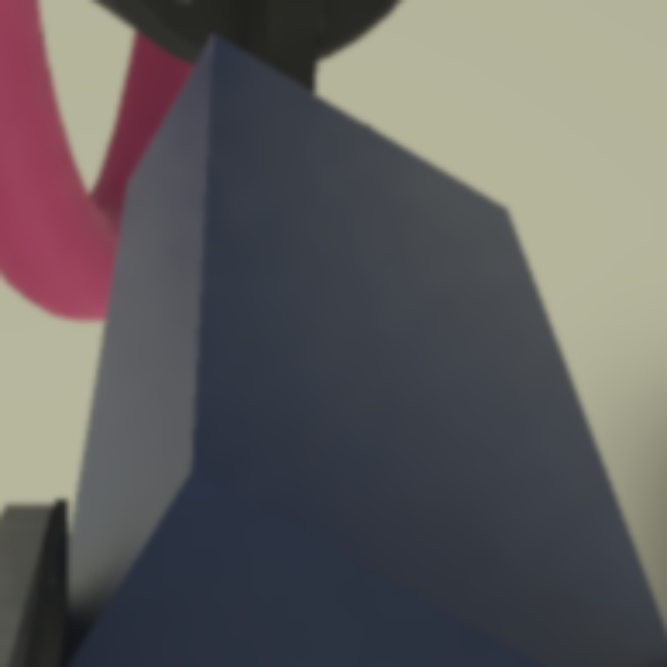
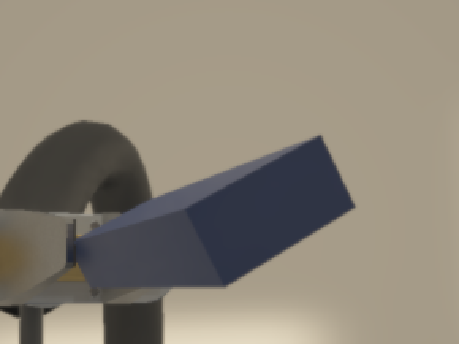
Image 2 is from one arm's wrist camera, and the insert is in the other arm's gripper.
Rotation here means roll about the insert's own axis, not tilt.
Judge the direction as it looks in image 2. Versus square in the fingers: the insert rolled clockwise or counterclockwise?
Counterclockwise
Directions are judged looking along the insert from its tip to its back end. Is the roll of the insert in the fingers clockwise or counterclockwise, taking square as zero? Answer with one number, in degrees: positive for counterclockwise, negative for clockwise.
+29
